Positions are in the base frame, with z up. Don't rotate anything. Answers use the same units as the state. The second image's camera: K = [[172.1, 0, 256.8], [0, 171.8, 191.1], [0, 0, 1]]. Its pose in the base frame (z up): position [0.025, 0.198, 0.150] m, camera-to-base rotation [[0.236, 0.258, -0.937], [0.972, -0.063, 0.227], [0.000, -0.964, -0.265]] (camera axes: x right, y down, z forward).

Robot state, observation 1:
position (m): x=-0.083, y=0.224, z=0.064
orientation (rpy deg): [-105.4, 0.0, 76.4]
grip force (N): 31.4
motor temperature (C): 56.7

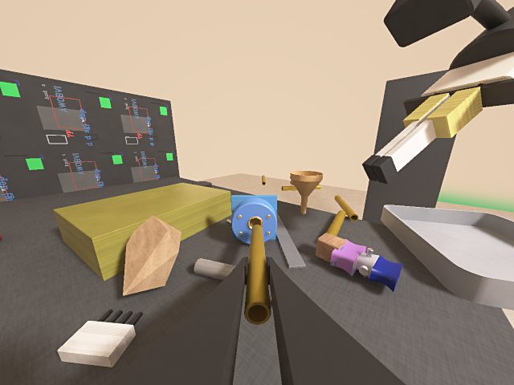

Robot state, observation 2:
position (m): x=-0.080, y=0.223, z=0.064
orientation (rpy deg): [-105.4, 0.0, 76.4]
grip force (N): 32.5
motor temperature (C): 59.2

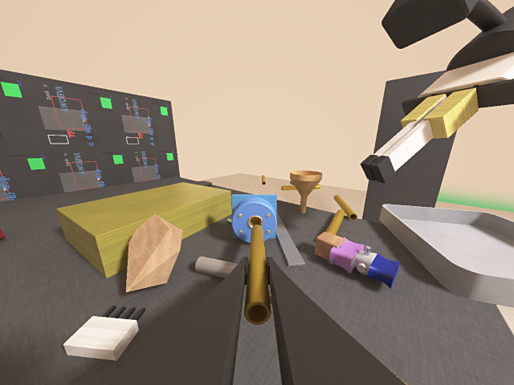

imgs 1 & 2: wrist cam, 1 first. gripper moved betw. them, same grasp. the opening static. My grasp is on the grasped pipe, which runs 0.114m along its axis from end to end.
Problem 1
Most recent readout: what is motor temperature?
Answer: 59.2 C
